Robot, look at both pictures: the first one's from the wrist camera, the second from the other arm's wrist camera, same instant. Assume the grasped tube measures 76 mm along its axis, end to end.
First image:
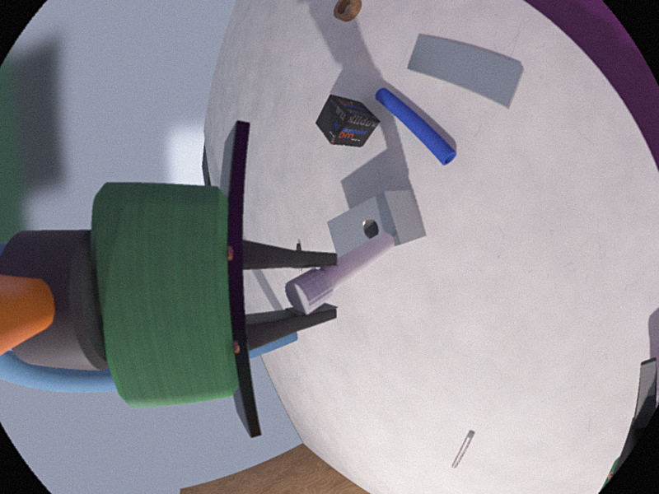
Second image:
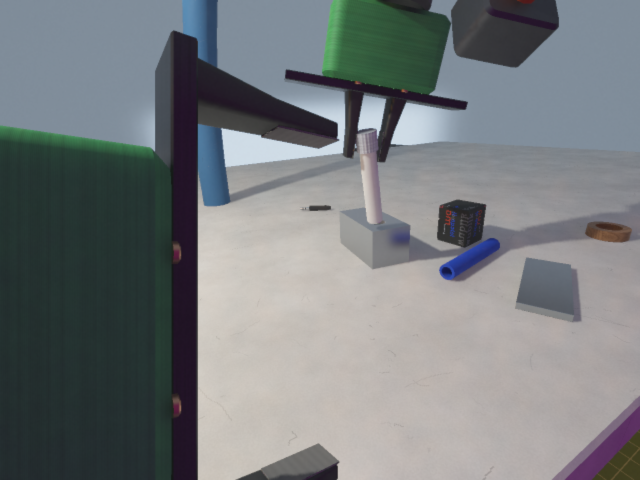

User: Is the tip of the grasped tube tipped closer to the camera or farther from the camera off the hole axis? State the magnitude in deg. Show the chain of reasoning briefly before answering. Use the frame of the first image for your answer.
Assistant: Tip at (386, 241)
50 mm back along its center line: (336, 273)
If it were straight, that would be at (324, 259)
The difference has a component of 6.4 px closer to the camera
At about 1.11 px/mm, that's 6.4 / 1.11 = 5.8 mm
Its back end leans asin(5.8 / 50) = 7° that way, so its tip points farther from the camera
Final answer: 7° farther

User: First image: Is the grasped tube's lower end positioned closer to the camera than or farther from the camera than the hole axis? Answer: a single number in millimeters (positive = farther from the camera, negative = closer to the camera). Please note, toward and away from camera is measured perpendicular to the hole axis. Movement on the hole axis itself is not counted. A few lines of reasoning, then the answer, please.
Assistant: The first image: tip at (386, 241), hole at (370, 229)
The second image: tip at (375, 220), hole at (377, 221)
Let g be the gap along the axis, d the offset away from the first image's camera, and s the offset downward in the first image
s ≈ 11.0 mm
In the first image it looks -8.4 mm out along the axis: 0.69 g + 0.72 d - 0.03 s = -8.4
In the second image it looks 0.8 mm out along the axis: 0.95 g + 0.28 d - 0.13 s = 0.8
Solving: g = 7.9 mm, d = -18.8 mm
Final answer: -18.8

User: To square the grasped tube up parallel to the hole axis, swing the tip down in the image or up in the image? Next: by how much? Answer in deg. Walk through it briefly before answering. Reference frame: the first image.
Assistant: Tip at (386, 241)
50 mm back along its center line: (336, 273)
If it were straight, that would be at (324, 259)
The difference has a component of 16.2 px down in the image
At about 1.96 px/mm, that's 16.2 / 1.96 = 8.3 mm
Its back end leans asin(8.3 / 50) = 10° that way, so its tip points up in the image
Final answer: 10° down
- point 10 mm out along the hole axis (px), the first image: (360, 231)
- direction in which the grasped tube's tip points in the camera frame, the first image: [0.69, -0.33, 0.65]
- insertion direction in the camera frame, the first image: [0.81, -0.19, 0.56]
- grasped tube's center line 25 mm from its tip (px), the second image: (372, 194)
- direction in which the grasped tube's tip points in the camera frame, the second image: [0.18, 0.85, 0.49]
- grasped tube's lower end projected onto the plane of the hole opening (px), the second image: (374, 229)
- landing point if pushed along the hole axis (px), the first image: (393, 239)
